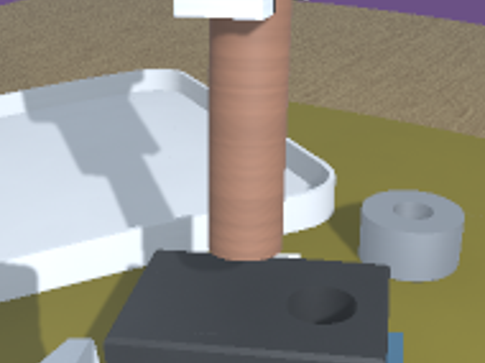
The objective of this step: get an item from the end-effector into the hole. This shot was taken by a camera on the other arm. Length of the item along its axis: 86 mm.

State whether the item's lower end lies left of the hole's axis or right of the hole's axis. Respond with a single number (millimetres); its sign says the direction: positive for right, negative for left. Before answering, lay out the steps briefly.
Tip at [245, 246], hole at [321, 304]
Gap along the axis ≈ 17.7 mm
Pushed straight in, it lands at [246, 306]
Its miss has a component of 75.4 px left
Scale that way ≈ 3.78 px/mm
Offset = 75.4 / 3.78 = 19.9 mm
Answer: -19.9
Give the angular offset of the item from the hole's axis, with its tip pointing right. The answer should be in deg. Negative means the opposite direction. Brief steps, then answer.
Tip at [245, 246]
50 mm back along its center line: [249, 48]
If it were straight, that would be at [242, 51]
The difference has a component of 6.4 px right
At about 4.38 px/mm, that's 6.4 / 4.38 = 1.5 mm
Its rear end leans asin(1.5 / 50) = 2° that way, so its tip points left
Answer: -2
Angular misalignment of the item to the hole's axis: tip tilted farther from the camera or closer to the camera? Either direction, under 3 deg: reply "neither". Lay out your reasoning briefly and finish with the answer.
If it were straight, the item would be seen about 63° from end-on
It's seen about 68° from end-on
Its rear end leans 68 - 63 = 5° farther from the camera, so its tip points closer to the camera
Answer: closer
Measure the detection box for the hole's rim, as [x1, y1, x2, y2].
[285, 286, 357, 324]
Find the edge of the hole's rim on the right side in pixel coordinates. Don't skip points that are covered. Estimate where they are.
[357, 305]
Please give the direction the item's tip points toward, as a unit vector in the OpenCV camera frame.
[-0.04, 0.87, 0.49]
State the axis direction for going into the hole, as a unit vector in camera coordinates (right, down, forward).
[-0.02, 0.82, 0.58]
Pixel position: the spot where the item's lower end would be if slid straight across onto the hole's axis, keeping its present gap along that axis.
[323, 245]
